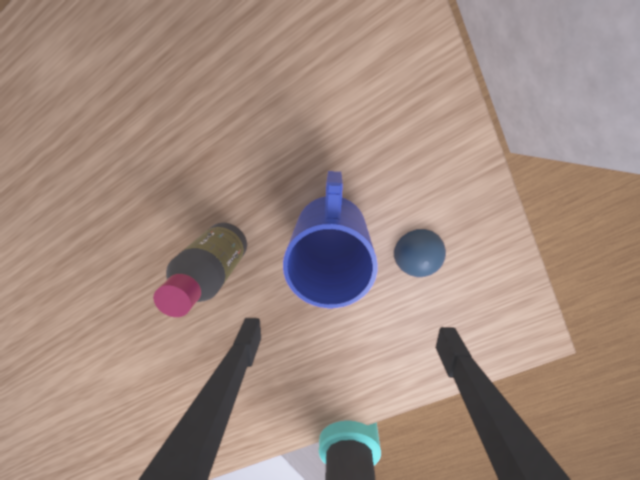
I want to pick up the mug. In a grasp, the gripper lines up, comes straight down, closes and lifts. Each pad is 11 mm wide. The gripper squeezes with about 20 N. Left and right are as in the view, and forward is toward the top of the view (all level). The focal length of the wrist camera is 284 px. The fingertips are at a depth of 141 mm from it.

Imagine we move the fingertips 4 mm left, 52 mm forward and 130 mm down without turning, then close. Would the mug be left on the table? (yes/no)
no

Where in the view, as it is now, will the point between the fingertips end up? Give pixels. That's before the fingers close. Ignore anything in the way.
(339, 178)

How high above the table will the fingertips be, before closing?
39 mm

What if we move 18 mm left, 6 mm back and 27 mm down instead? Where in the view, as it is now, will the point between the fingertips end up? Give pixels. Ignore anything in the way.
(315, 309)

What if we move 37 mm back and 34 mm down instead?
(343, 342)
